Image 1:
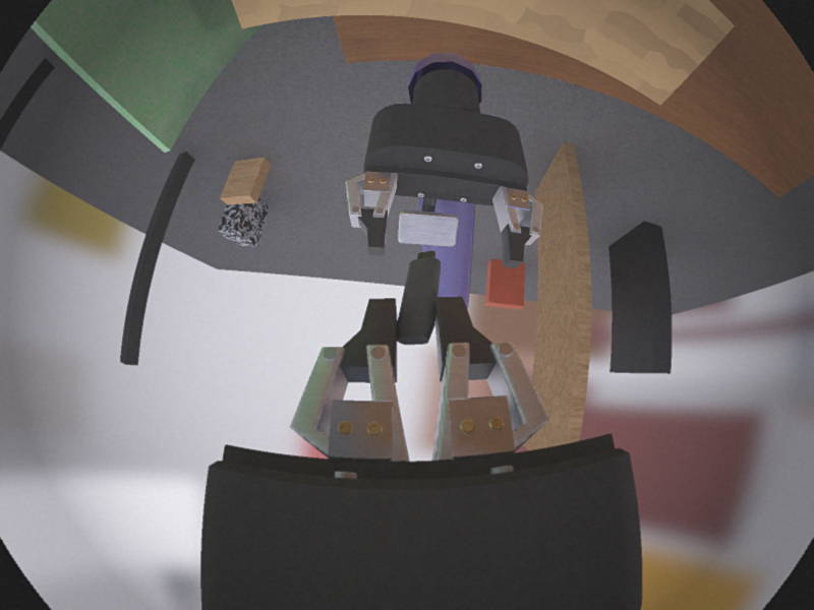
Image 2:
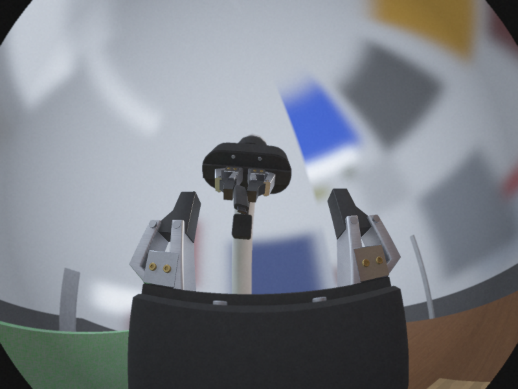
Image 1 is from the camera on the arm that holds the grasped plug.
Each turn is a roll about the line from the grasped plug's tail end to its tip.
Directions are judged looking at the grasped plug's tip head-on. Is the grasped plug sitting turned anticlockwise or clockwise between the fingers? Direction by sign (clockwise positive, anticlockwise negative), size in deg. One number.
+19
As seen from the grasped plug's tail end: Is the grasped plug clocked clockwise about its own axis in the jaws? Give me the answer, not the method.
no
